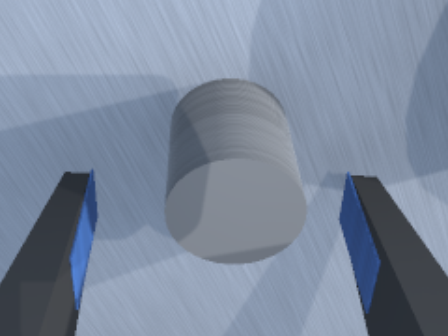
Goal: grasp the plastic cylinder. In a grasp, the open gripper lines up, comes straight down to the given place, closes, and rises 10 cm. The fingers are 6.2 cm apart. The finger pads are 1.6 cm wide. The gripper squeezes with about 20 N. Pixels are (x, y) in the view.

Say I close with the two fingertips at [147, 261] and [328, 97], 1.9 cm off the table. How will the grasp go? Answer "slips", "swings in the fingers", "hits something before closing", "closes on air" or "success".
success
